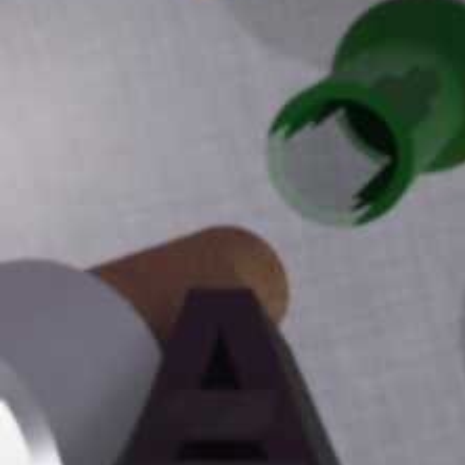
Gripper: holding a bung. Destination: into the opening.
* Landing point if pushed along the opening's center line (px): (355, 167)
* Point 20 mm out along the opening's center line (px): (288, 200)
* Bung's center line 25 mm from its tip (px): (27, 407)
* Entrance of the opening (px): (339, 155)
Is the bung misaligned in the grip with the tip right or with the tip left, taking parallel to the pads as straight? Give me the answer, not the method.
Right
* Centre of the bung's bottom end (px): (230, 287)
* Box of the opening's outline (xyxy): [281, 98, 397, 212]
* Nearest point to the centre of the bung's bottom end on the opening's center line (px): (208, 270)
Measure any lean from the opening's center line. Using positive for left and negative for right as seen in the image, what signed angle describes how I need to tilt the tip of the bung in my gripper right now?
11°
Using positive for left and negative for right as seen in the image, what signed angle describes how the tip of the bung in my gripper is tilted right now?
-11°
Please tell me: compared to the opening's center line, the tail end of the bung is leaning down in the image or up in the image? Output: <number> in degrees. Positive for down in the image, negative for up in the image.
-1
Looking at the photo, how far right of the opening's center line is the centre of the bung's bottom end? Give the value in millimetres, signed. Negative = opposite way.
1.9
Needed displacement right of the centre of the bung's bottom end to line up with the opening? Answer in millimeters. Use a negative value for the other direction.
-1.9
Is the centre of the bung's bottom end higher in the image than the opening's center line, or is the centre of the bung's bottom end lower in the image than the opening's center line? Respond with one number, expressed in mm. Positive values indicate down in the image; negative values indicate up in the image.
1.5
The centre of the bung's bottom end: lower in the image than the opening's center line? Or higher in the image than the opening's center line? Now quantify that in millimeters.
Lower, 1.5 mm
